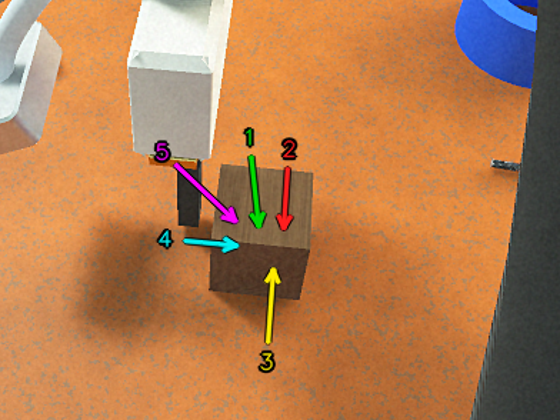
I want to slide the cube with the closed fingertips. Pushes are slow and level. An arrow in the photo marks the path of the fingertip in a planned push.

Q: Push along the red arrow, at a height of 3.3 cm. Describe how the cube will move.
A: It slides, and turns clockwise by about 20° (seen from above).
